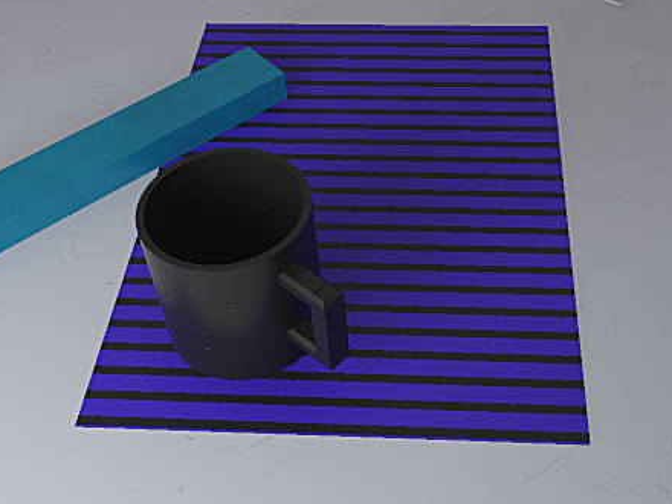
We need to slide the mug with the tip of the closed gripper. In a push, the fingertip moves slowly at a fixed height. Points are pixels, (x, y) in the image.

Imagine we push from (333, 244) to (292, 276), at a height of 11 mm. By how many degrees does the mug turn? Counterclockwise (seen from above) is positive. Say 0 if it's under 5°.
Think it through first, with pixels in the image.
In the image, it goes mostly left.
The center of mass is at (246, 279). Projected to the push's height, it's at (252, 307).
The push's line passes through the center of mass.
Pushing left, through the center of mass, slides it with almost no turn.
Answer: 0
